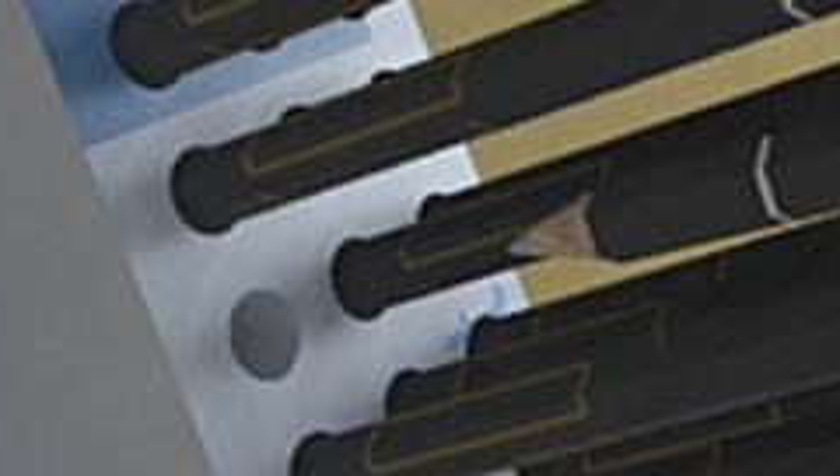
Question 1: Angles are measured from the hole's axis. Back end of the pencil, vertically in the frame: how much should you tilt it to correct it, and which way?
3°, up
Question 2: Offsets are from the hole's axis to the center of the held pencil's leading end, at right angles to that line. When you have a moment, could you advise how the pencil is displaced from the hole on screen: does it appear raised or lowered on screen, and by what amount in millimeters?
Raised, 0.8 mm
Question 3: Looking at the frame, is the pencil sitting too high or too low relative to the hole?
Too high
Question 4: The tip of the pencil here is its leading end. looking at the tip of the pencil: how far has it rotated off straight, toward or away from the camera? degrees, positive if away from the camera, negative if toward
-3°
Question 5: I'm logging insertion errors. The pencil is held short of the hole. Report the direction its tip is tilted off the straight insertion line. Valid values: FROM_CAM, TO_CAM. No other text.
TO_CAM
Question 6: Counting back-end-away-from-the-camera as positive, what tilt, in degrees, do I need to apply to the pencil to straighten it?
-3 degrees
